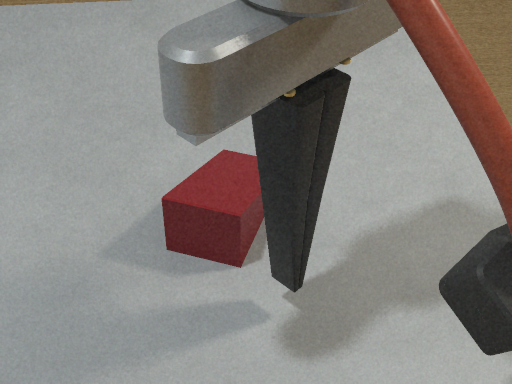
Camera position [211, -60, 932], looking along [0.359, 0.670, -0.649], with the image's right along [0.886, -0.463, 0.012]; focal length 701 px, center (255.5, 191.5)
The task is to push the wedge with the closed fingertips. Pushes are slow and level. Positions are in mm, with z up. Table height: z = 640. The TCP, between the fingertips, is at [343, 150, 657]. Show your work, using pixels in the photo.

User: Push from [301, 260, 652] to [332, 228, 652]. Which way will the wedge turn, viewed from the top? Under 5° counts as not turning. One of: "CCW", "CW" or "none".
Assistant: Center of mass: [223, 202]
Path: [137, 193] to [206, 209]
Looking along the push, its line passes 7 mm right of the center of mass.
Pushing on the right turns it counterclockwise.
Answer: CCW
